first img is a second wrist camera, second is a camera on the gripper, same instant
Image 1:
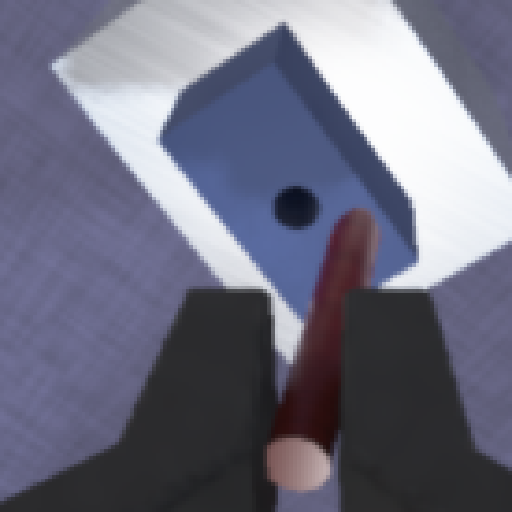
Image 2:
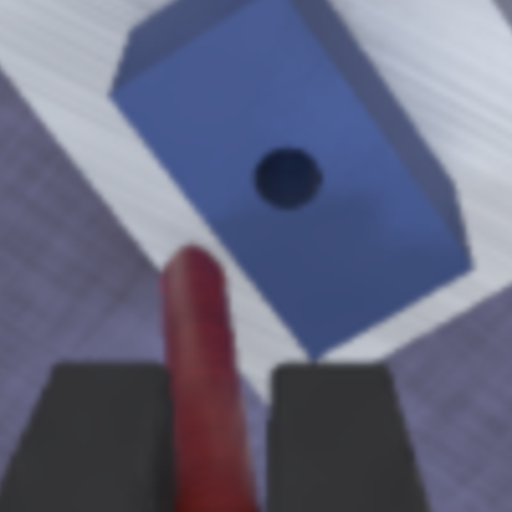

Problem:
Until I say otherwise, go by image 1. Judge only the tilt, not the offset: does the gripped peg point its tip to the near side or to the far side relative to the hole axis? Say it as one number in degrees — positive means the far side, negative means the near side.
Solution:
-1
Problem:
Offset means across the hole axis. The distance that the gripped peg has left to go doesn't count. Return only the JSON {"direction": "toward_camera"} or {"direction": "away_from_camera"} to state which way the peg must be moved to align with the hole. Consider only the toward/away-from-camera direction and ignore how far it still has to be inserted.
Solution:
{"direction": "away_from_camera"}
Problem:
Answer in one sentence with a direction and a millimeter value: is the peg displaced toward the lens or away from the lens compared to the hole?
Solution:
It is displaced 3.9 mm toward the lens.
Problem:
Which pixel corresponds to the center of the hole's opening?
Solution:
(296, 208)
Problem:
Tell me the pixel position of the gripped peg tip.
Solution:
(359, 221)
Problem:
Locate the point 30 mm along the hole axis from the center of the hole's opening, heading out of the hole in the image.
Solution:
(279, 334)
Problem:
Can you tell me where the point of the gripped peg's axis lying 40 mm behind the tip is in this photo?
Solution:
(305, 428)
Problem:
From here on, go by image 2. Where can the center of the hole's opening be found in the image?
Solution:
(287, 178)
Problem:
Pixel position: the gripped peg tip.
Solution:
(191, 262)
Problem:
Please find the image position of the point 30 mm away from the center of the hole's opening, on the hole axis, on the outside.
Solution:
(285, 349)
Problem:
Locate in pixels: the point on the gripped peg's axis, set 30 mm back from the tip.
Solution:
(212, 467)
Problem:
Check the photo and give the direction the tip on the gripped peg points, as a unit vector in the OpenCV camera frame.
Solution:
[-0.11, -0.40, 0.91]
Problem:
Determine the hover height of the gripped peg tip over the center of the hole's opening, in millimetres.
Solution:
10.3 mm
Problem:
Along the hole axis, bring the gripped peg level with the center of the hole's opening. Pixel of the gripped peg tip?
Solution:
(198, 210)
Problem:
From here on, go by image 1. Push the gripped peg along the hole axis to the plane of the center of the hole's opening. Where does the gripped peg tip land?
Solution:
(360, 185)
